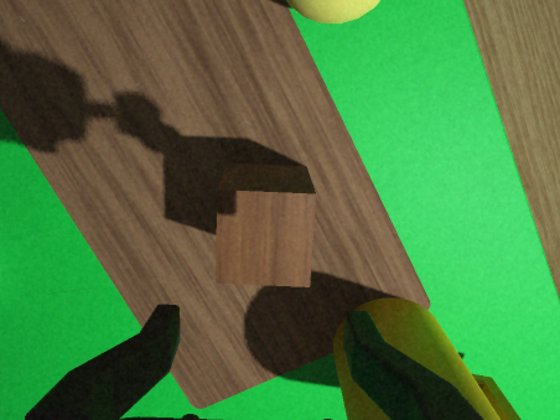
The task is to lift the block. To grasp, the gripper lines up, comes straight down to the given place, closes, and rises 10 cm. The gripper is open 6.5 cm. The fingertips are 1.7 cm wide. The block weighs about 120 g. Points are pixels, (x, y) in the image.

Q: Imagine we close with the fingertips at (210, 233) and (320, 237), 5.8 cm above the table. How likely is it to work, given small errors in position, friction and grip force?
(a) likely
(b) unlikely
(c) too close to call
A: c
